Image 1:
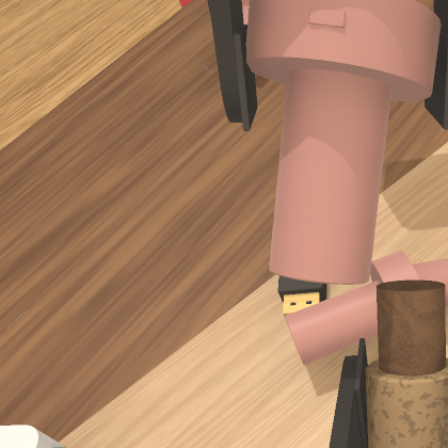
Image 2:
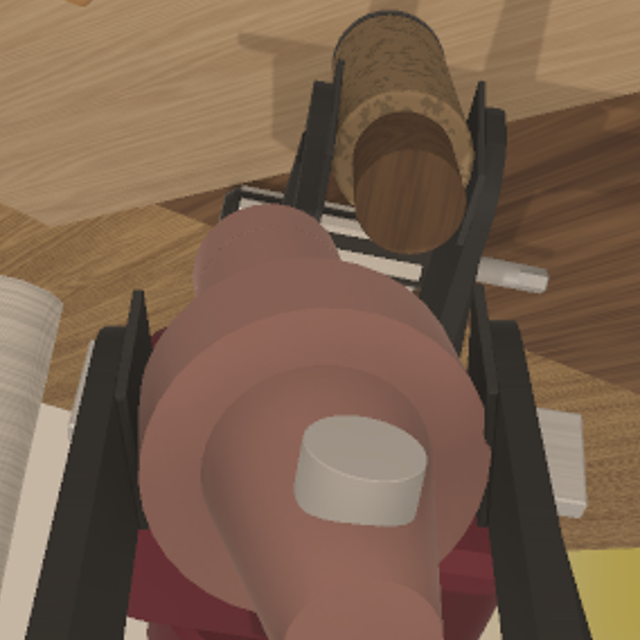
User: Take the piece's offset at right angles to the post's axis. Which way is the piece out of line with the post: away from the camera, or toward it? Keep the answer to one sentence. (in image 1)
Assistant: It is out of line toward the camera.
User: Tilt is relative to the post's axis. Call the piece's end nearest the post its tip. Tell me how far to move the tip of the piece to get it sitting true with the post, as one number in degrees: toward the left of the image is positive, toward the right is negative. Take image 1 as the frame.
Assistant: -8.7°
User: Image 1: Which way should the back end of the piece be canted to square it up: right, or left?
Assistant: It should be canted left.
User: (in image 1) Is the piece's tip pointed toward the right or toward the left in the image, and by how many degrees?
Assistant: Toward the left, 8.7°
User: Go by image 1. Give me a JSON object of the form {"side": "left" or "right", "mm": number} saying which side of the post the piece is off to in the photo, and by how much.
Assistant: {"side": "left", "mm": 18.1}
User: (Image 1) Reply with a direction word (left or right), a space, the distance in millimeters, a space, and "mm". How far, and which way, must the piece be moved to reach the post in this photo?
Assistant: right 18.1 mm
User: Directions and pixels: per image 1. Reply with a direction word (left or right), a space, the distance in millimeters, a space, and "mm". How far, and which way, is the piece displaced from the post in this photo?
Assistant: left 18.1 mm
